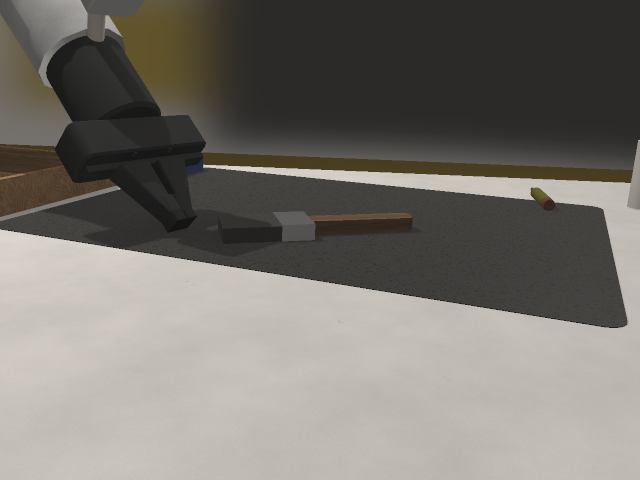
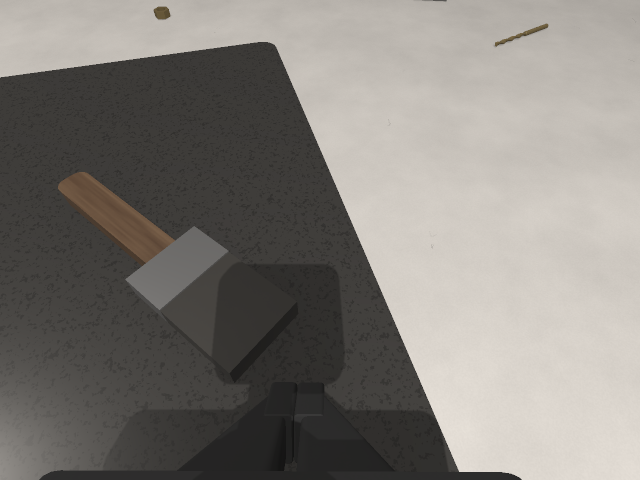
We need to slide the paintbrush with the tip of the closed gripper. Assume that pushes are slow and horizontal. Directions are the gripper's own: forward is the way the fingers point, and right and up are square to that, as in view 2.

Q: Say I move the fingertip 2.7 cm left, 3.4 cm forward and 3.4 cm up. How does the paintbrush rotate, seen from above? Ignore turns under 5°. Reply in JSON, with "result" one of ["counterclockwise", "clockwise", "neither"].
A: {"result": "counterclockwise"}

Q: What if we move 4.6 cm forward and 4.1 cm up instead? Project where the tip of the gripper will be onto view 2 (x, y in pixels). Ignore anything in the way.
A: [303, 278]
